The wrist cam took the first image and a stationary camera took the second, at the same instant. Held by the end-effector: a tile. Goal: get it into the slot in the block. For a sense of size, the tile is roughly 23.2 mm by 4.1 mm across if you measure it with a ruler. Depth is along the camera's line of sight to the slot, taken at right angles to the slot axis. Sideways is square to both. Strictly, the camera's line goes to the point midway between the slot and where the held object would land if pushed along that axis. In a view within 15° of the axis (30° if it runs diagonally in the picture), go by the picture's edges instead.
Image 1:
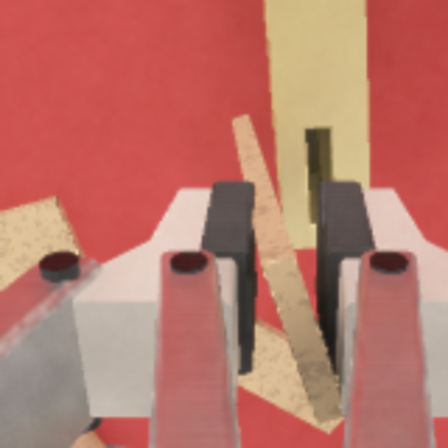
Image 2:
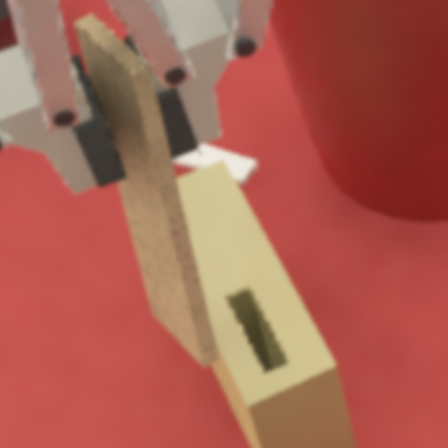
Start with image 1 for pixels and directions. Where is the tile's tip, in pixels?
(255, 162)
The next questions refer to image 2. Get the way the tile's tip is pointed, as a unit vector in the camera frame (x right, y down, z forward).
[0.06, 0.79, 0.61]
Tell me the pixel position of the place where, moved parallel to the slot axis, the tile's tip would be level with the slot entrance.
(186, 339)
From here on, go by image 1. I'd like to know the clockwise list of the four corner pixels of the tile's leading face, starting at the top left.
(231, 119), (248, 113), (277, 203), (262, 208)
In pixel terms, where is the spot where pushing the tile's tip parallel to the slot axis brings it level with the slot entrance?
(255, 160)
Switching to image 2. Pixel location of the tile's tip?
(185, 336)
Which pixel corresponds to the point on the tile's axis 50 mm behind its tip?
(144, 176)
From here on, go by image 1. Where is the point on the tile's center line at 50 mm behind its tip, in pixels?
(276, 236)
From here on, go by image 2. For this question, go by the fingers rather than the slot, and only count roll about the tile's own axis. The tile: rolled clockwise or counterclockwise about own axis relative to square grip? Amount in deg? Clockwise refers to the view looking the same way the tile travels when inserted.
Counterclockwise, 17°
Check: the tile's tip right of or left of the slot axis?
Left
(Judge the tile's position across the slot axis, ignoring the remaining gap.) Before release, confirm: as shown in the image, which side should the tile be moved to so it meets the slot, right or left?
Right
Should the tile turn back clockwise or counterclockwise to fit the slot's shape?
clockwise
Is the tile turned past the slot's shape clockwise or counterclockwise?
counterclockwise
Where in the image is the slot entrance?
(256, 329)
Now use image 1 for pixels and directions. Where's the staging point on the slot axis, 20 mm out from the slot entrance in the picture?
(329, 211)
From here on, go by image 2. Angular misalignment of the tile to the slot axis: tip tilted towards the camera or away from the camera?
Towards
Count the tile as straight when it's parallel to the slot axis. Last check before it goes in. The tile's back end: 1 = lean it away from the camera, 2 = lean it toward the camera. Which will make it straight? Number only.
2
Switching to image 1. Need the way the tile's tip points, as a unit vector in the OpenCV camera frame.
[-0.10, -0.30, 0.95]
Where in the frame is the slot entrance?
(320, 177)
